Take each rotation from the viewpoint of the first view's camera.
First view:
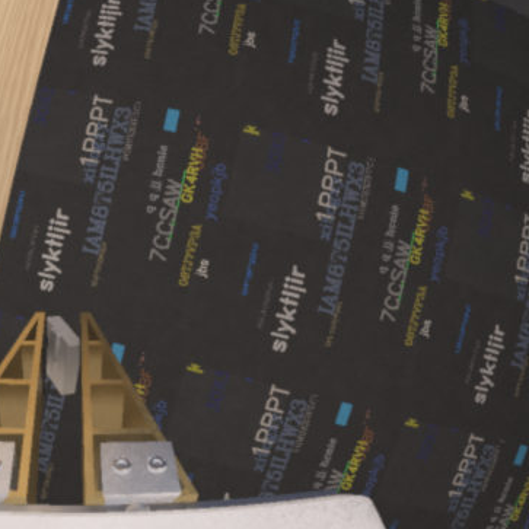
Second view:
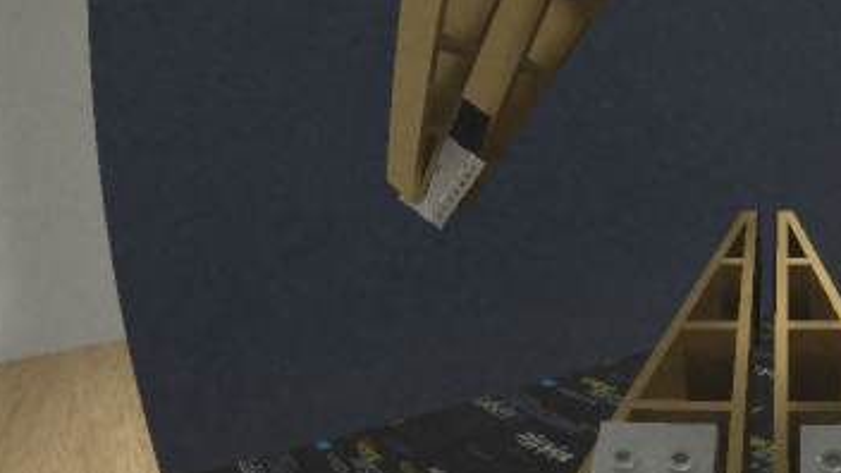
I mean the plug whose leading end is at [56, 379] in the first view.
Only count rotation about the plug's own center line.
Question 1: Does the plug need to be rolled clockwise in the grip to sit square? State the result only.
yes
